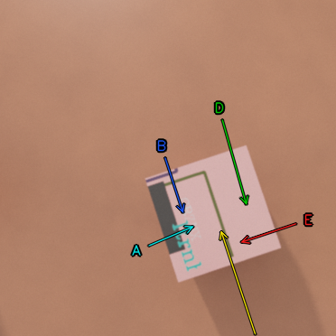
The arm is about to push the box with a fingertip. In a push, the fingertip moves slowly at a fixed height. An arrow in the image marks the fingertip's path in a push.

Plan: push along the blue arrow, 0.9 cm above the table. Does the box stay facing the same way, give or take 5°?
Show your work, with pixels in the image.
The push goes from (165, 157) to (182, 212).
In the image, it goes mostly down.
The center of mass is at (215, 216).
The push's line passes left of the center of mass.
Pushing down, left of the center of mass, turns it counterclockwise.
Answer: No.
